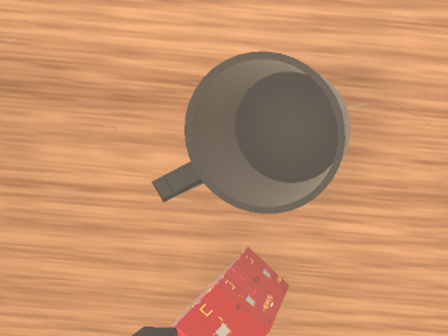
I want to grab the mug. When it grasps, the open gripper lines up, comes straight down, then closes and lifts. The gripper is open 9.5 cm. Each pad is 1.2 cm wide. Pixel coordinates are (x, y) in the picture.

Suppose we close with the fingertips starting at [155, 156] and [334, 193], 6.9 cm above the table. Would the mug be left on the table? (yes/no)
no
